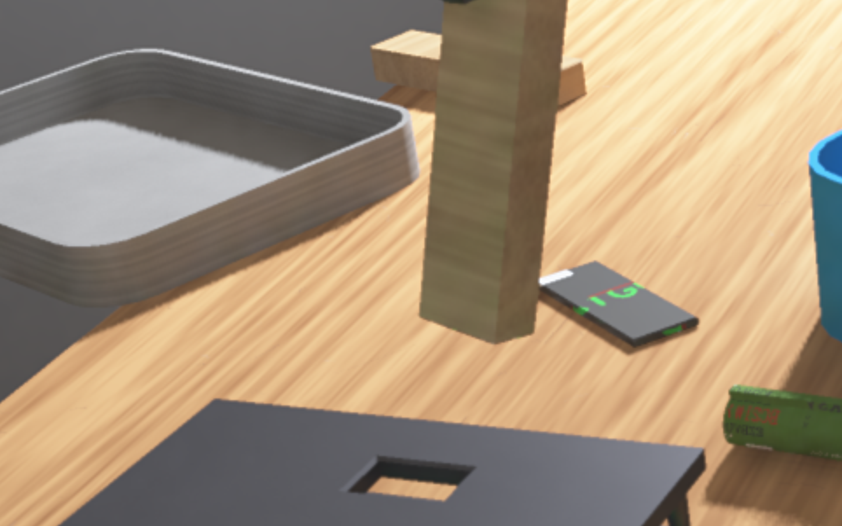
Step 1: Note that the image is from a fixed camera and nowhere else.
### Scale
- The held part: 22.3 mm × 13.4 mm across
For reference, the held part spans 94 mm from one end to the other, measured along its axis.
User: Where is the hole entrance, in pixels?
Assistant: (408, 478)
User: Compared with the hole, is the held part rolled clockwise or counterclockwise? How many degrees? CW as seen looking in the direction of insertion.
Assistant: 14° clockwise
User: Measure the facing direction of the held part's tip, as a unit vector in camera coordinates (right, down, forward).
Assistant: [-0.11, 0.92, 0.36]
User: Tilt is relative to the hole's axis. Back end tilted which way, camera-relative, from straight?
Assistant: Away from the camera.
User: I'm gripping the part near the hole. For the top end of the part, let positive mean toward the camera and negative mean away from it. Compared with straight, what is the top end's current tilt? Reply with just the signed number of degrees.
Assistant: -5
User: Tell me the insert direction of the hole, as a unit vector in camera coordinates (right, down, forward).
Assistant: [0.11, 0.87, 0.47]
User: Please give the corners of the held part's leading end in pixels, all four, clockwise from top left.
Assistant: (422, 318), (459, 309), (530, 335), (493, 345)
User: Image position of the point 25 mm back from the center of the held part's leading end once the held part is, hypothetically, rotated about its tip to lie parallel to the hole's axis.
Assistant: (459, 221)
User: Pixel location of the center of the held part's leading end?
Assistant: (476, 327)
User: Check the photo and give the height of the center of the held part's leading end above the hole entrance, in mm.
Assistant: 25.8
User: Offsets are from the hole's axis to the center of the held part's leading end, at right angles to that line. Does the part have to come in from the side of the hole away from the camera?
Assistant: Yes
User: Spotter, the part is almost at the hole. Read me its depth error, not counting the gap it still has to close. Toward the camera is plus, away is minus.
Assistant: -16.0 mm
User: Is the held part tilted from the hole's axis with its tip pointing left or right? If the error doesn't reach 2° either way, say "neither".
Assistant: Left
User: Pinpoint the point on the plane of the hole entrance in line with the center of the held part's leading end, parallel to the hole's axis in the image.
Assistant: (493, 431)
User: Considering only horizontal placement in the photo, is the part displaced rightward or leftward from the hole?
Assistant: It's displaced rightward.
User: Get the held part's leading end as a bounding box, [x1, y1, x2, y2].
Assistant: [422, 309, 530, 345]
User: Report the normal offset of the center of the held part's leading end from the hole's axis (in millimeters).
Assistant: 25.8
